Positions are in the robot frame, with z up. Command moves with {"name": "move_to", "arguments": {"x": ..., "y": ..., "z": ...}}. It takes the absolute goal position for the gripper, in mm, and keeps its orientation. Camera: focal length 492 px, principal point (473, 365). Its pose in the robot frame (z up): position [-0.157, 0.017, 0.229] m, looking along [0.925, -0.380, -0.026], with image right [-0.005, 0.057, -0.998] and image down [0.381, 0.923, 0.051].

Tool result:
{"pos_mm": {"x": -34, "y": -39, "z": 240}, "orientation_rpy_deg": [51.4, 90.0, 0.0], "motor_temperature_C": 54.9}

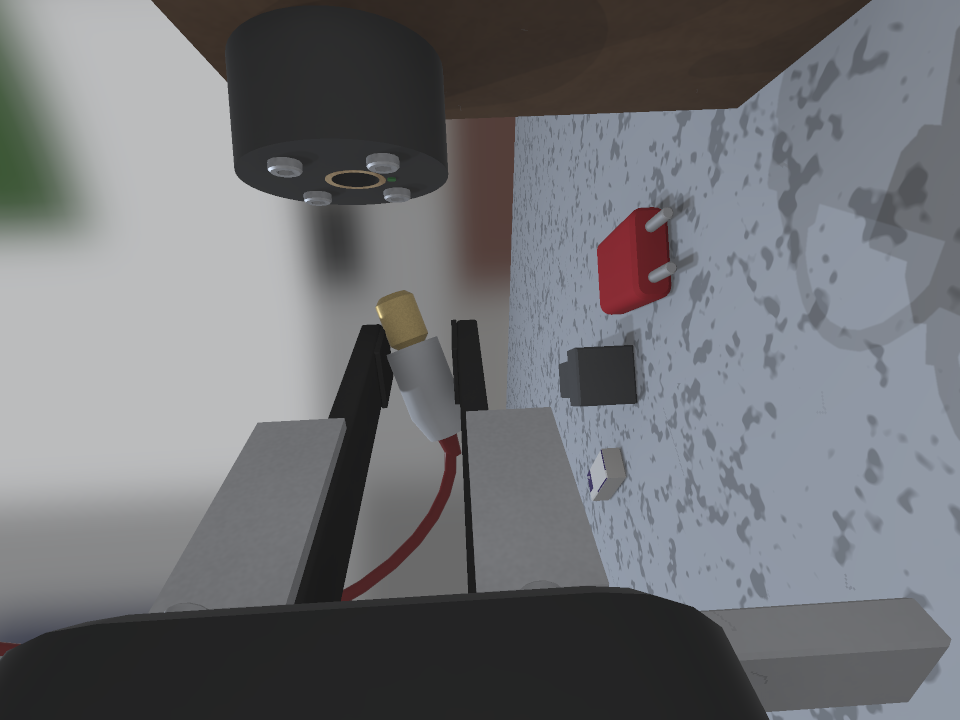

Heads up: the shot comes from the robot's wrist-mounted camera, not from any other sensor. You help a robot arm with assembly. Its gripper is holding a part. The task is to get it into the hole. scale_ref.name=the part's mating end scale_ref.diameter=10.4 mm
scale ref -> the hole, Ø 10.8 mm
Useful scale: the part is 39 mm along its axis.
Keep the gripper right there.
{"name": "move_to", "arguments": {"x": -34, "y": -39, "z": 240}}
